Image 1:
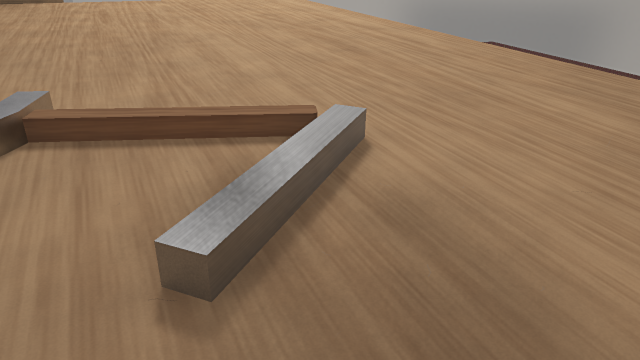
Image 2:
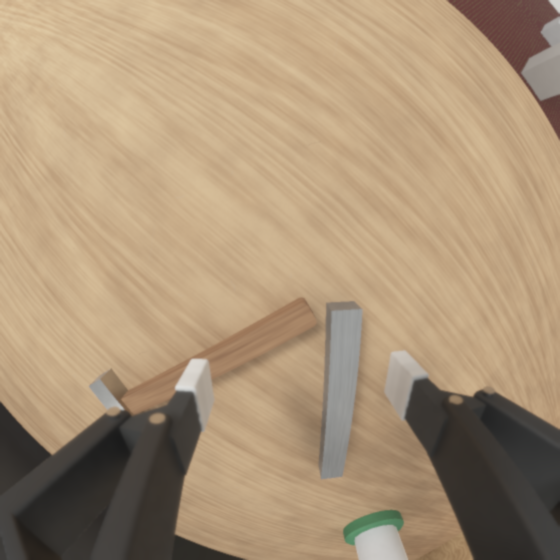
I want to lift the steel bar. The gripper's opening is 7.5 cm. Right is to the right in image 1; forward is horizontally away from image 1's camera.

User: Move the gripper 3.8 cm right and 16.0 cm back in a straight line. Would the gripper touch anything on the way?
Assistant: No.
